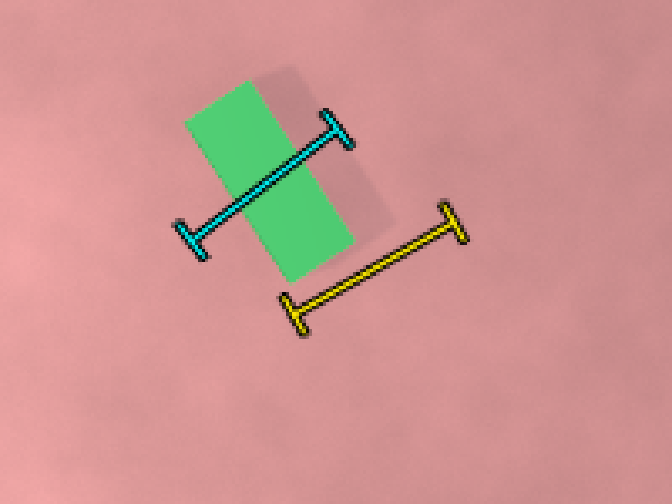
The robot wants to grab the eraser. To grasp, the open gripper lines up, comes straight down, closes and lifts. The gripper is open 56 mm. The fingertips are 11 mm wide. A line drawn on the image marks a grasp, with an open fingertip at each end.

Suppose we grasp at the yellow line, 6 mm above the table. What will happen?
The fingers miss it, and close on air.
